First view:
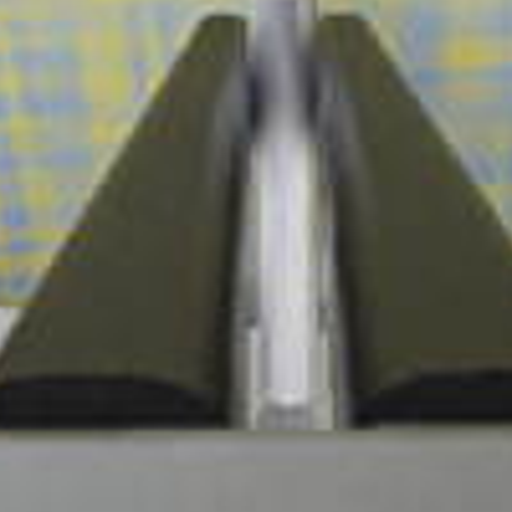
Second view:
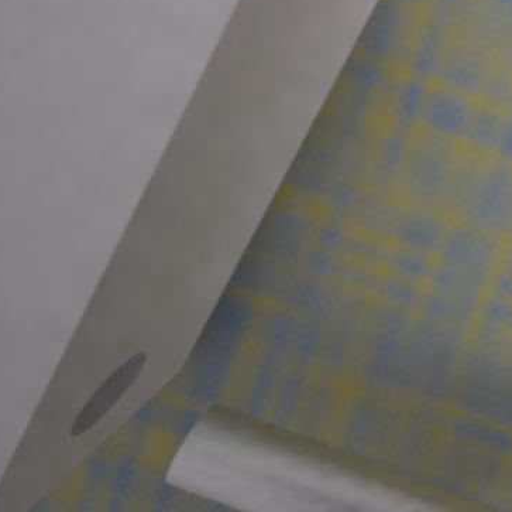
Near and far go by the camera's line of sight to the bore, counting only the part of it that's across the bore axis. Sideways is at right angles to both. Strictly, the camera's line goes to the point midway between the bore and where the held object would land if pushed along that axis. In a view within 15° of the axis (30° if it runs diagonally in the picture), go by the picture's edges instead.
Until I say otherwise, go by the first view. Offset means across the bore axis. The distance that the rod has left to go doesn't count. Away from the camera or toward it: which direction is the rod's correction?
Away from the camera.

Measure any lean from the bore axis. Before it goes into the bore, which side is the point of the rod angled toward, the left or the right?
It's angled toward the right.

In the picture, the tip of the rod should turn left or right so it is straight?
left

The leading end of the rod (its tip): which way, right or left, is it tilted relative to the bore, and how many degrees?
Right, 7°
